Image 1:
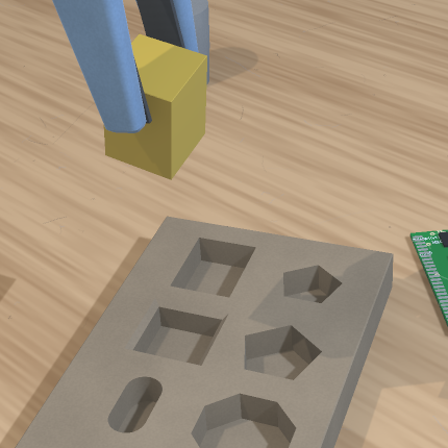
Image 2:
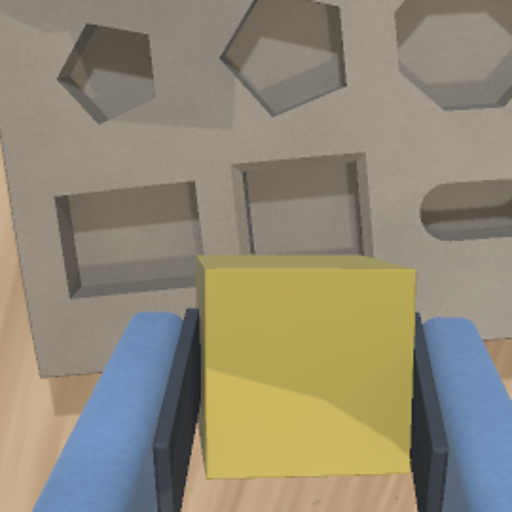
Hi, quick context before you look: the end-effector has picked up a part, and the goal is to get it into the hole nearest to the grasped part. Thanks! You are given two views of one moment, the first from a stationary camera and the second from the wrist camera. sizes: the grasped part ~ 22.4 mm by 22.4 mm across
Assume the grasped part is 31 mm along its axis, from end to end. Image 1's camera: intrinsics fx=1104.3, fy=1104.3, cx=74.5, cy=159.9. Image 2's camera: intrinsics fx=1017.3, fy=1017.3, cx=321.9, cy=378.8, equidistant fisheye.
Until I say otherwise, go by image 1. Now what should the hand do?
Swing the part's tail end 4° to the left and 13° away from the viewer, pivoting on its leading end. Twist it 7° anticlockwise, as seen from its tail end. Shift the part 0.0005 m to the right and 0.0023 m toward the viewer. Then push it straight in.

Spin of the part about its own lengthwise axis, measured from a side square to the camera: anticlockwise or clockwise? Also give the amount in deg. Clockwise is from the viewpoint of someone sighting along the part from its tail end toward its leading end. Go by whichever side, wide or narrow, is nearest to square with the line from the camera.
Clockwise, 29°

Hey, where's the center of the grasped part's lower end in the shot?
(155, 144)

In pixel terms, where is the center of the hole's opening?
(177, 330)

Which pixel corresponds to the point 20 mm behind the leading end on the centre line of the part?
(154, 95)

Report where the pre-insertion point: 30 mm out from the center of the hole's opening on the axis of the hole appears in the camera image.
(169, 260)

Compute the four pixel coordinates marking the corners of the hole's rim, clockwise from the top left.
(158, 302), (221, 315), (197, 360), (132, 345)

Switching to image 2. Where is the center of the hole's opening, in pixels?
(304, 224)

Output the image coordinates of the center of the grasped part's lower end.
(279, 337)

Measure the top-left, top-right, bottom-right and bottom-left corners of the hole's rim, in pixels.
(241, 173), (356, 162), (365, 274), (253, 284)

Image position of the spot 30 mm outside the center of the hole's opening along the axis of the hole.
(300, 256)

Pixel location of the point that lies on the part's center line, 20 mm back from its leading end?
(297, 359)

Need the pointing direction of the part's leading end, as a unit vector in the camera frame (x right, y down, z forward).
[-0.15, -0.17, 0.97]

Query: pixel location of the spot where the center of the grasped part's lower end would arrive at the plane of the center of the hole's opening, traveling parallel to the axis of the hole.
(295, 231)

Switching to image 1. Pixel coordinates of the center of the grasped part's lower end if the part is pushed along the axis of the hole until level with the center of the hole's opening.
(175, 325)

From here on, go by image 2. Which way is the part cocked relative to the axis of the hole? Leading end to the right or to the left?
Left

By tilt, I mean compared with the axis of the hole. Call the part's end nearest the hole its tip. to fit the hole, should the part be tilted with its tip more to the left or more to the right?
right

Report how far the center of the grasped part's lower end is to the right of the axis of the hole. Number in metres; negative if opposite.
-0.0017

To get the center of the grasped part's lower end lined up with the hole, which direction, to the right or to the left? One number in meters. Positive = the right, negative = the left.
+0.0017
